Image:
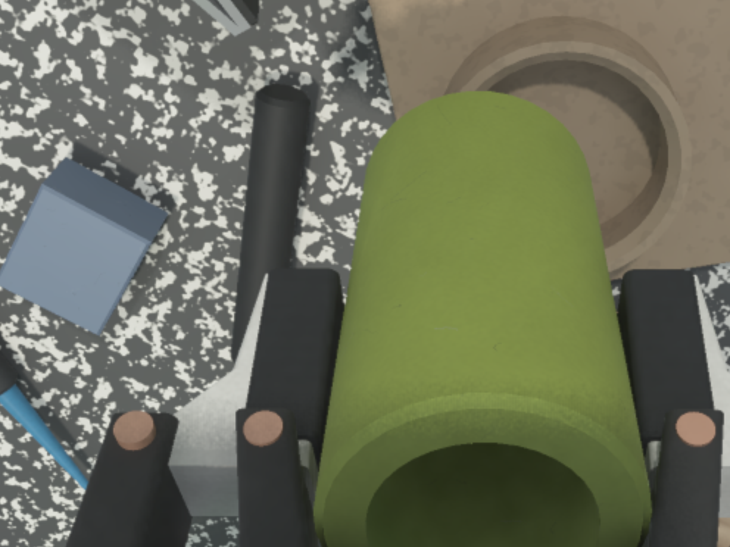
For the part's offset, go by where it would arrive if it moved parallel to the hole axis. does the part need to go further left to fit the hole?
no
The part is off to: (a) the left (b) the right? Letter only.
a
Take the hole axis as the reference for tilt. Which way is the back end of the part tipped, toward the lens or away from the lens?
Away from the lens
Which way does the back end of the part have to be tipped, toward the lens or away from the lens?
Toward the lens
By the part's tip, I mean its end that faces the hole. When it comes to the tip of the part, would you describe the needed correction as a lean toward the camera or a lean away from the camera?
Away
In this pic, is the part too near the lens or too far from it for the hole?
Too near
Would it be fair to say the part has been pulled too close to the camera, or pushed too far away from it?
pulled
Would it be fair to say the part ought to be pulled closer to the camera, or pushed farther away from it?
pushed
